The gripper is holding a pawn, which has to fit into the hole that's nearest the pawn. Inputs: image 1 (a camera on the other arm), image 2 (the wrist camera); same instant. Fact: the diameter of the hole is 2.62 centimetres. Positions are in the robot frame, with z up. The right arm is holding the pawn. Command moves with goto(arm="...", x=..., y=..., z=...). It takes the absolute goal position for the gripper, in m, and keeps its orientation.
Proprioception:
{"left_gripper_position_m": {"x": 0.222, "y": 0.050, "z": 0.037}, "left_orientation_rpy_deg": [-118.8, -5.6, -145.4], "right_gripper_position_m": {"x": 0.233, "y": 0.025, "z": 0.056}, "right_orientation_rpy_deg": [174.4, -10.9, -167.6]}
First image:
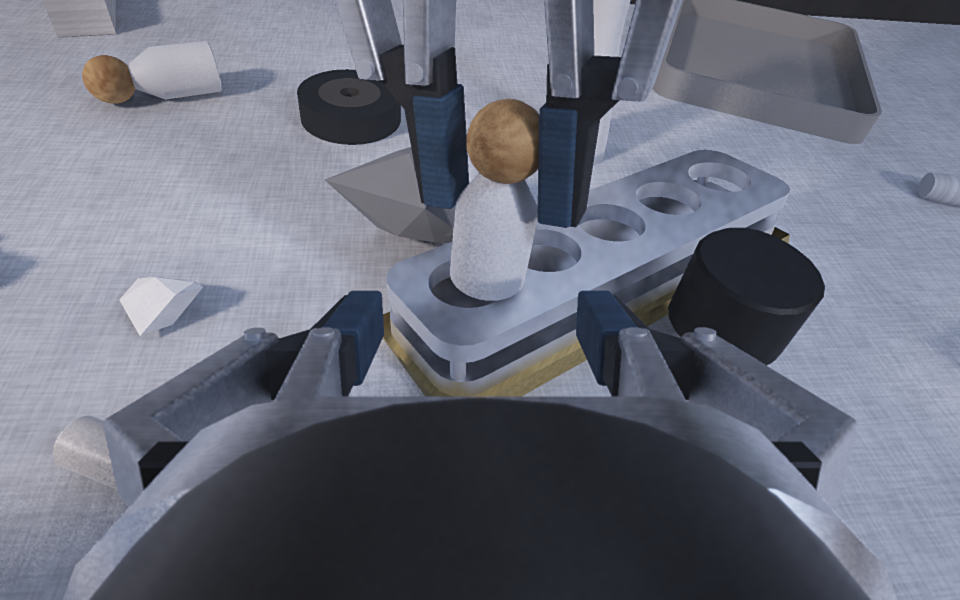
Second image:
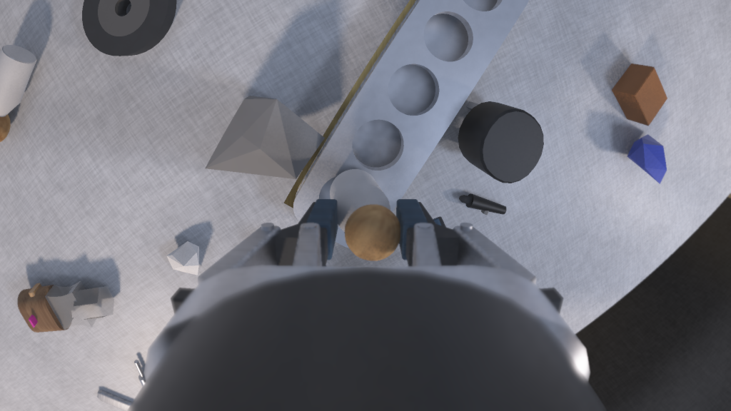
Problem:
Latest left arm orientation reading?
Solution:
[-118.8, -5.6, -145.4]
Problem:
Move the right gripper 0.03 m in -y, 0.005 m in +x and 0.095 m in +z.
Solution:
goto(arm="right", x=0.238, y=-0.005, z=0.151)
